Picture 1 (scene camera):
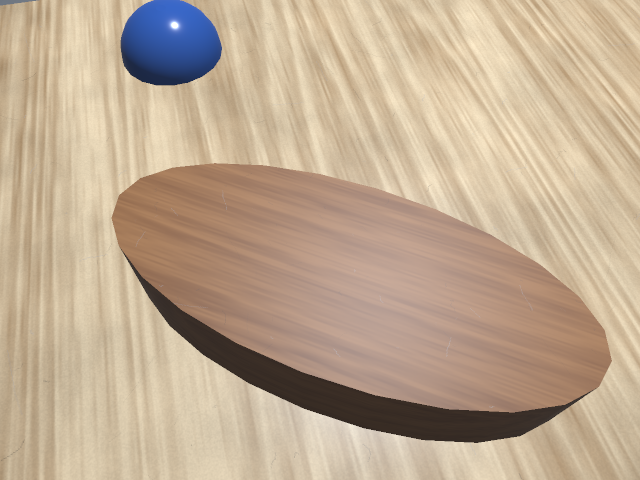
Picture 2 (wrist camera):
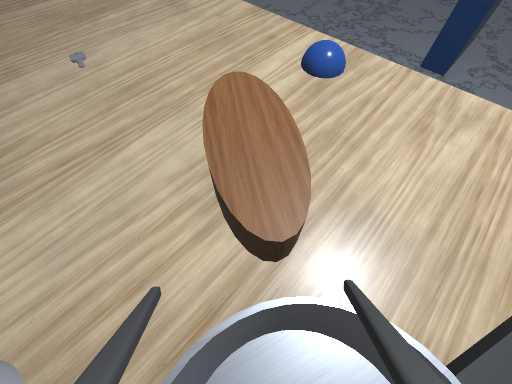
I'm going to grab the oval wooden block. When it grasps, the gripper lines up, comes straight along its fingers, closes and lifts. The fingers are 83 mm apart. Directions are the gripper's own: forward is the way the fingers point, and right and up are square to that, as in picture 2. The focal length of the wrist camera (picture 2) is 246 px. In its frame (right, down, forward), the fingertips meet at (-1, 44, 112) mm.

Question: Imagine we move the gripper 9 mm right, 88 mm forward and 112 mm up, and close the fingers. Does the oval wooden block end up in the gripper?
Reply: No.
